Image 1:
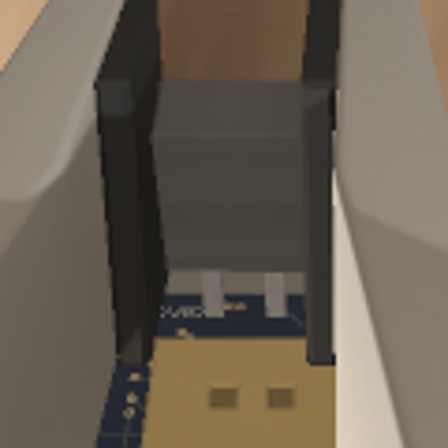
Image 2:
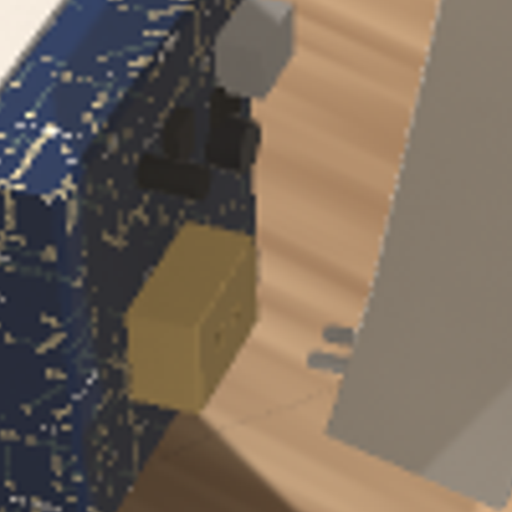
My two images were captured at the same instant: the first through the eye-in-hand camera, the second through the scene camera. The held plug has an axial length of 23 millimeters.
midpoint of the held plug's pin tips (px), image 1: (245, 310)
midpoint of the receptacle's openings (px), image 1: (252, 396)
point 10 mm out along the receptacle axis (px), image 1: (246, 322)
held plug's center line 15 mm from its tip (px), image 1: (237, 184)
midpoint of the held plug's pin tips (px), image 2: (317, 345)
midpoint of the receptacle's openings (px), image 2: (229, 325)
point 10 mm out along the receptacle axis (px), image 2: (306, 342)
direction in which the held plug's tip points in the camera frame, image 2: [-0.96, -0.19, 0.21]
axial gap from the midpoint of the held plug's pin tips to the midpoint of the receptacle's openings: 11.4 mm
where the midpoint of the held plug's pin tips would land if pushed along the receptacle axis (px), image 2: (229, 325)
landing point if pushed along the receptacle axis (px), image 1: (252, 395)

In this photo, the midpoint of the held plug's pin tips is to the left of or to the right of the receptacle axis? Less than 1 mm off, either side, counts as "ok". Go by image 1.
ok
